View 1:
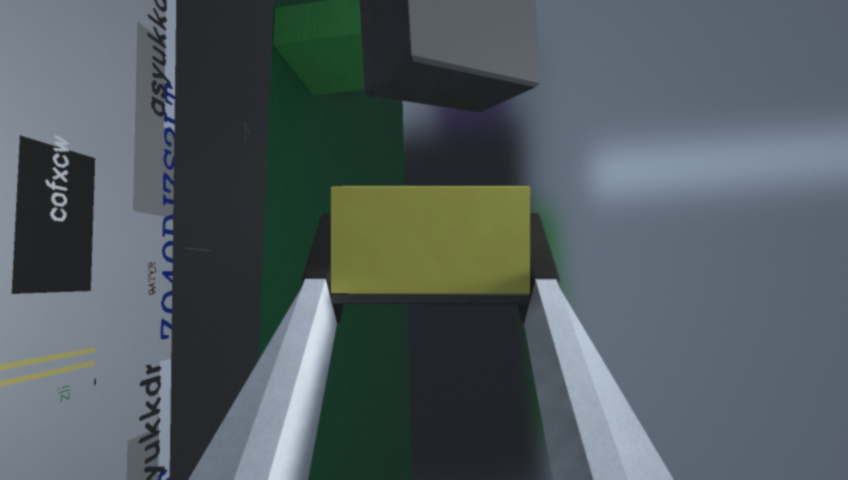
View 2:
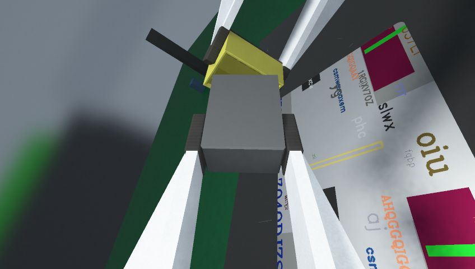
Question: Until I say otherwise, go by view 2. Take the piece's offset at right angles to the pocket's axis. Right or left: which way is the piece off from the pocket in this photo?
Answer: It's off to the right.
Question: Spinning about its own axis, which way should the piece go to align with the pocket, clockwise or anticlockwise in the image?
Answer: It should go clockwise.
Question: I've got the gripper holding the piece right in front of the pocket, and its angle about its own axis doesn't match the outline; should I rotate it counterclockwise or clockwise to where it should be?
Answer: Rotate it 33° clockwise.
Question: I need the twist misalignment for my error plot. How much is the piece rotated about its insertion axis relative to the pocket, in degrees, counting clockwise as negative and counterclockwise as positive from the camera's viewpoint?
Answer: 33°
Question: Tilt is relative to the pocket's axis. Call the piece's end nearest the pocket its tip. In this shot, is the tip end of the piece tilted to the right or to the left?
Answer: It's tilted to the left.
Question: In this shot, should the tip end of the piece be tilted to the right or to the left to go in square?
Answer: It should be tilted to the right.
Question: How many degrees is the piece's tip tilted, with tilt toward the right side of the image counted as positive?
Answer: -3°
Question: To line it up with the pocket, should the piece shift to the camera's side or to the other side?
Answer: the other side
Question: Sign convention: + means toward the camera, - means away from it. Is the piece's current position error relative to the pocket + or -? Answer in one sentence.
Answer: The error is +.
